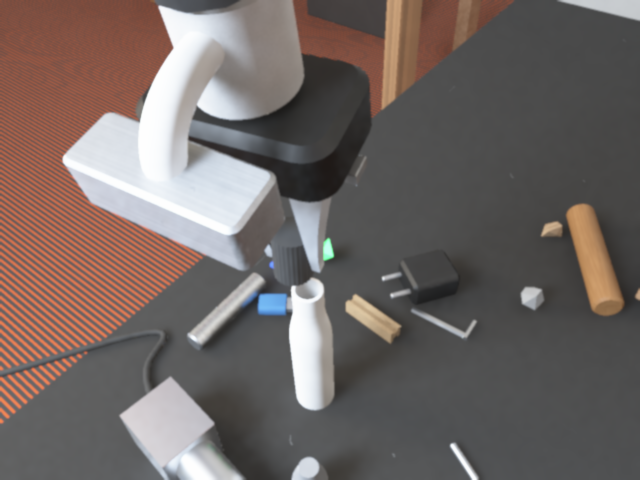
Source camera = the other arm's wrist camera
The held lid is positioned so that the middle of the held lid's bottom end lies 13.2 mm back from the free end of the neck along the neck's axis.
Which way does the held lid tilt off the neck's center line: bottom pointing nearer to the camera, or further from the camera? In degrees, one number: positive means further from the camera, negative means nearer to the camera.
+1
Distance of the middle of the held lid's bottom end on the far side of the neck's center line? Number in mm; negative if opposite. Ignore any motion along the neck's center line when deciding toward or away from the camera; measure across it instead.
+4
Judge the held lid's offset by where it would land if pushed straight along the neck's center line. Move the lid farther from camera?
No
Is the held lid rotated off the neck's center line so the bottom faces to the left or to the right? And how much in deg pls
left, 1°
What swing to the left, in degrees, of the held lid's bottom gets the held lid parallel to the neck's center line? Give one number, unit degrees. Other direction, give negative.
-1
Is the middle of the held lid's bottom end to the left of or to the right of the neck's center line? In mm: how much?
left, 7 mm
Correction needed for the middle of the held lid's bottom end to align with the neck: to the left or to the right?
right
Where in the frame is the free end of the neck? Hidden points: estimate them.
(307, 289)
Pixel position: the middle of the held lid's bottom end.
(294, 270)
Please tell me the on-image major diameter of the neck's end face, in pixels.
32 px
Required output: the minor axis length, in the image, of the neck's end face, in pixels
25 px
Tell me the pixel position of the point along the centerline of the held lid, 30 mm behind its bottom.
(291, 234)
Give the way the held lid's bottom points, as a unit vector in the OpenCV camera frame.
[0.00, 0.69, 0.72]
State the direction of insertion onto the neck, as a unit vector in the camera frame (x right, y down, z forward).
[0.03, 0.70, 0.72]
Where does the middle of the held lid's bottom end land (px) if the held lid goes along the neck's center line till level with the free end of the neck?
(295, 285)
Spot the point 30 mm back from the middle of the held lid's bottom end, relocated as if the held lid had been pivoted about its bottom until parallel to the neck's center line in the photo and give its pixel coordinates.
(290, 233)
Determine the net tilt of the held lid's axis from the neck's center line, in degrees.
2°
